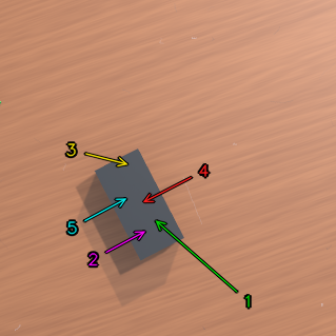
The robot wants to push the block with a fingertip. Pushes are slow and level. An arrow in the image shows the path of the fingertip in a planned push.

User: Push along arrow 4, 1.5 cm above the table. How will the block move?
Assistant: It slides along with almost no turn.

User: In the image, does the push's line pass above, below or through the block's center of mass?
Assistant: Through it

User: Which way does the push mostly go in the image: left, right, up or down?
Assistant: left
